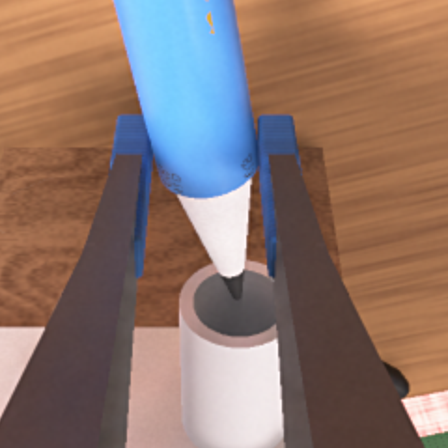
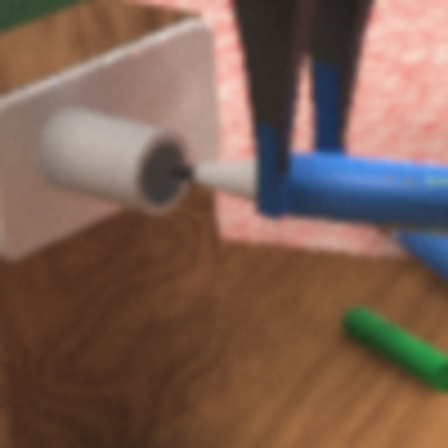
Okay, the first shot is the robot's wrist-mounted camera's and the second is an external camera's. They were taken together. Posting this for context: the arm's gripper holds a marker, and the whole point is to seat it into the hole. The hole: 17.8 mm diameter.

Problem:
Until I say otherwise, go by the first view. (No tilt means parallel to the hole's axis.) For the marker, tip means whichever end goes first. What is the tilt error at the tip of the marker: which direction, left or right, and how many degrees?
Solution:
Right, 9°
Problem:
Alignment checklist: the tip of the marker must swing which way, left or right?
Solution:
left
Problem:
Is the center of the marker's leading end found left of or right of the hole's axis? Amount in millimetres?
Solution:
0.3 mm left
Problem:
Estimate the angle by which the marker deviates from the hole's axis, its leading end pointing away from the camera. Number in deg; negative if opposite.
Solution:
4
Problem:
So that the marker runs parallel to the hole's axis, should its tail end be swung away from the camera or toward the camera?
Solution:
away
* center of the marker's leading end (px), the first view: (237, 296)
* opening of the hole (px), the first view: (238, 301)
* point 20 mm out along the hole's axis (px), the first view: (240, 226)
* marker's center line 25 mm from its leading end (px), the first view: (217, 205)
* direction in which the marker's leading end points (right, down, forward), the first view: [0.16, 0.74, 0.65]
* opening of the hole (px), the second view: (163, 173)
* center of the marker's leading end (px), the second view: (171, 171)
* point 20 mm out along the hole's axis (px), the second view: (221, 188)
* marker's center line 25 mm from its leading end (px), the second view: (252, 180)
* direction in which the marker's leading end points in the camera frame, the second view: [-0.76, 0.00, 0.65]
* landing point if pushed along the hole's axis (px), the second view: (164, 169)
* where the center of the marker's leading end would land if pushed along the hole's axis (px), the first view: (237, 305)
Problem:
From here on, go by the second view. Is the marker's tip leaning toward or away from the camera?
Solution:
It's leaning toward the camera.
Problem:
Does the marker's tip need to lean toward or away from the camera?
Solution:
It needs to lean away from the camera.
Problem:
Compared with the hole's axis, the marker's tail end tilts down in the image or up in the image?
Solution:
up
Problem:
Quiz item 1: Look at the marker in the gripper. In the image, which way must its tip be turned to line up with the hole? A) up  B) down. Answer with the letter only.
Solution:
A
